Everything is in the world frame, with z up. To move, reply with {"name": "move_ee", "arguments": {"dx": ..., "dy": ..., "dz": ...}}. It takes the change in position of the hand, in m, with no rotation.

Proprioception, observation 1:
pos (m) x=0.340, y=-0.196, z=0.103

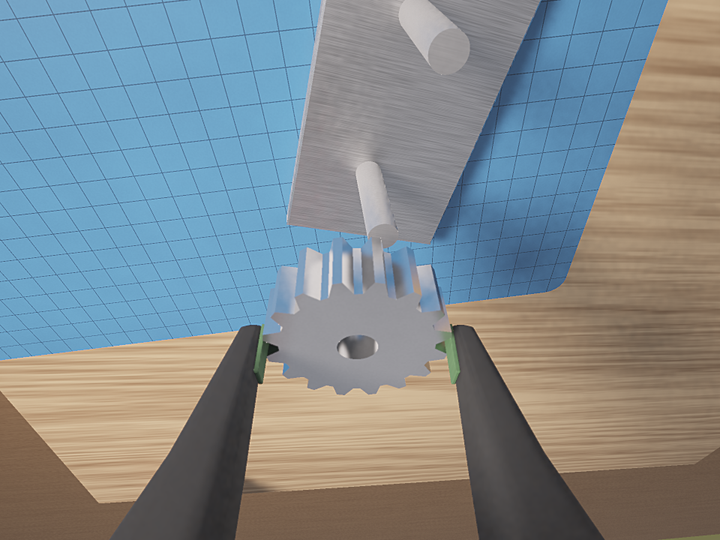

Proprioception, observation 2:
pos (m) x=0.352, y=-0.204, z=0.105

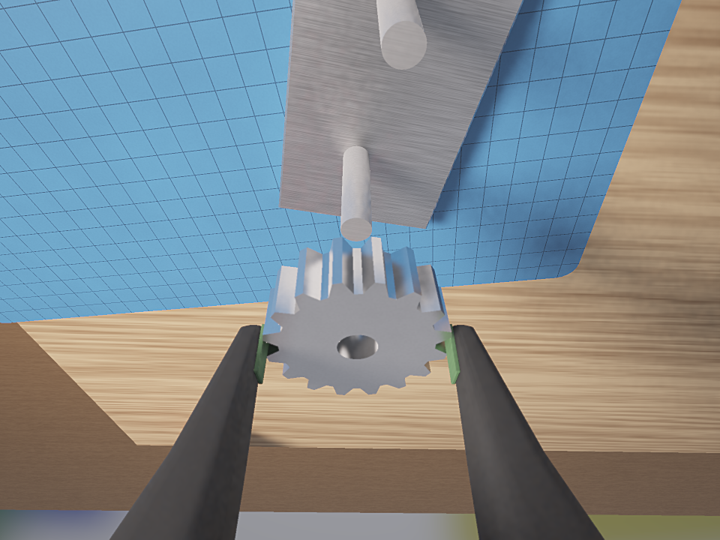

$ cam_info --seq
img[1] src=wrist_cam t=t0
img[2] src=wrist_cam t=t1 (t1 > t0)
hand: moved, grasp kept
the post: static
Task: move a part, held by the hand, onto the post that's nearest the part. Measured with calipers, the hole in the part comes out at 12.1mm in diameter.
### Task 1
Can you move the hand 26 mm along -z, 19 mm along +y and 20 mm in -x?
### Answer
{"name": "move_ee", "arguments": {"dx": -0.020, "dy": 0.019, "dz": -0.026}}
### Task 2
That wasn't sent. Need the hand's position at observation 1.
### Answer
x=0.340, y=-0.196, z=0.103
